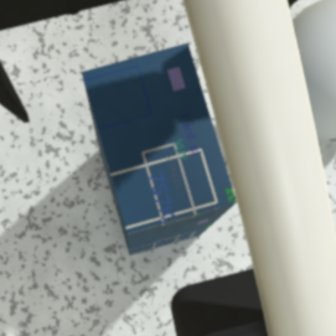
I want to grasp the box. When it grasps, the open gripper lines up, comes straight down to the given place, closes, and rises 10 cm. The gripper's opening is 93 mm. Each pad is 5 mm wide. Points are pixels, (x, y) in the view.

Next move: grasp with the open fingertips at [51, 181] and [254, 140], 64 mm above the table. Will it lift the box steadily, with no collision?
Yes.
